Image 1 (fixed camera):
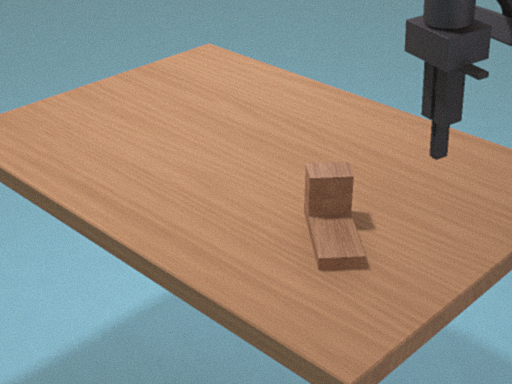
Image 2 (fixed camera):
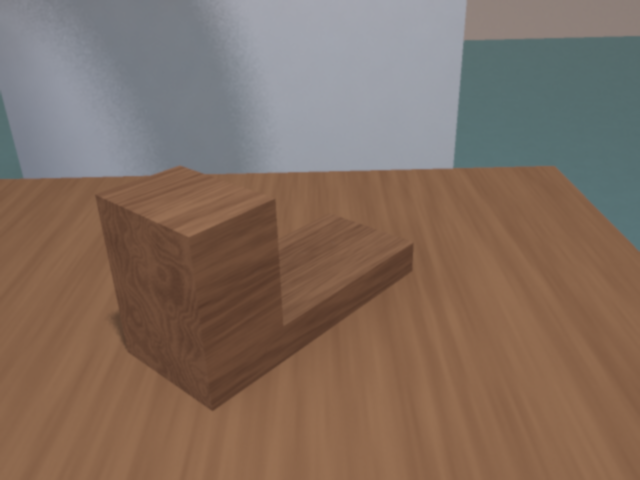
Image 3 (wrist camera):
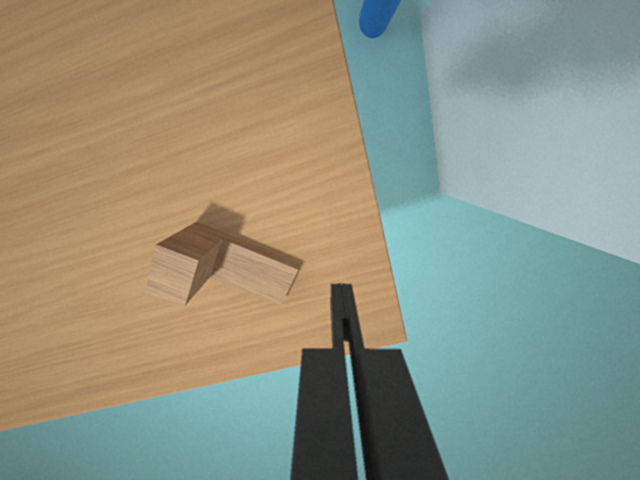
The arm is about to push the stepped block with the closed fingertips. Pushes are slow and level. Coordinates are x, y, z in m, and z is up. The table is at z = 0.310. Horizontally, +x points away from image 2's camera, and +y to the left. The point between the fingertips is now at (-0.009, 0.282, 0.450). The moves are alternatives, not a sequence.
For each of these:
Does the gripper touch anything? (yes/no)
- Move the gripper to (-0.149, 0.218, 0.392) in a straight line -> no
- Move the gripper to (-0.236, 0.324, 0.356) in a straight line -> no
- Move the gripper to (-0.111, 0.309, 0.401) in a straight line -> no
